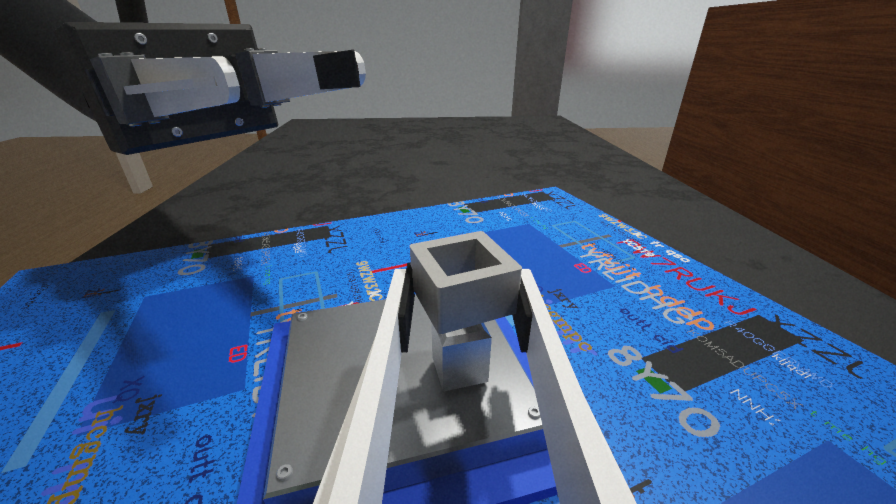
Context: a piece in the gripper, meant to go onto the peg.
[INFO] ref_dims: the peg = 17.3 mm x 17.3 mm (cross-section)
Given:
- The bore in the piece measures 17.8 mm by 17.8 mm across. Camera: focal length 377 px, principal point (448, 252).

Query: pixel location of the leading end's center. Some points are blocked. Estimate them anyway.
(462, 299)
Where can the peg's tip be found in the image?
(460, 321)
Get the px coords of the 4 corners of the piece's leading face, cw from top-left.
(411, 286), (480, 271), (518, 313), (438, 335)
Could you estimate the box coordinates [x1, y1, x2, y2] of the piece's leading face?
[411, 271, 518, 335]
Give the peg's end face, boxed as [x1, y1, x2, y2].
[437, 306, 484, 337]
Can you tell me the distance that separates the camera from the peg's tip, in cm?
13.5 cm
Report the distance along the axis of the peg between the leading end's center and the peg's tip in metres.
0.0110 m
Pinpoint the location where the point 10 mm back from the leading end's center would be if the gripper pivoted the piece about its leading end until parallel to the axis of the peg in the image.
(462, 274)
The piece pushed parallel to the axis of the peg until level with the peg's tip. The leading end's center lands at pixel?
(461, 324)
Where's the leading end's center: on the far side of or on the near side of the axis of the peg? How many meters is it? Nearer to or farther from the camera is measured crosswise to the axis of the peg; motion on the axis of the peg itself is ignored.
0.0019 m to the near side
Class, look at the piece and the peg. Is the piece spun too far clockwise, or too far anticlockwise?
anticlockwise
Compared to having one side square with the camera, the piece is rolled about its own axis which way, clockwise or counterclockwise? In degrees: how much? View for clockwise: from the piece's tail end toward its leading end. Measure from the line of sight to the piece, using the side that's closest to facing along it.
25° counterclockwise
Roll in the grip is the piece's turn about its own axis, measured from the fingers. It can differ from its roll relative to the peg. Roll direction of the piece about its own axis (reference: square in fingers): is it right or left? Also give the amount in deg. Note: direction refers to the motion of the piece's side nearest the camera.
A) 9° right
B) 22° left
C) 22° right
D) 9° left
C
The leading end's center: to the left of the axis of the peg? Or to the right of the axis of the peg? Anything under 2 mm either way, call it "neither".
neither
